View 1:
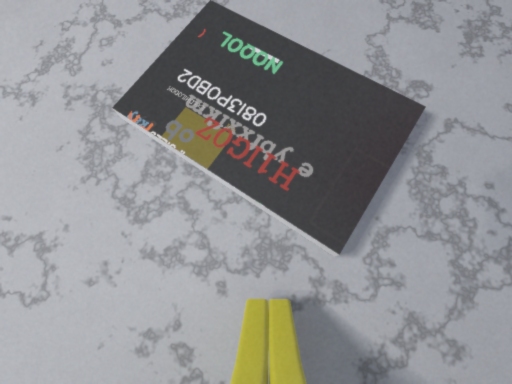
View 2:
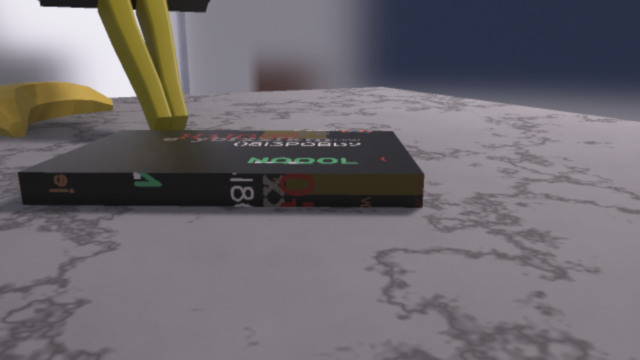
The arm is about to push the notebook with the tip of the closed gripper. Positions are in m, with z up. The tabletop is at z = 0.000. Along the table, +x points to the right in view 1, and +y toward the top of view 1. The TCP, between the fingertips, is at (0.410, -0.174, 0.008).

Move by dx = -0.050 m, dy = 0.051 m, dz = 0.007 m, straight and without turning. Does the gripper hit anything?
No
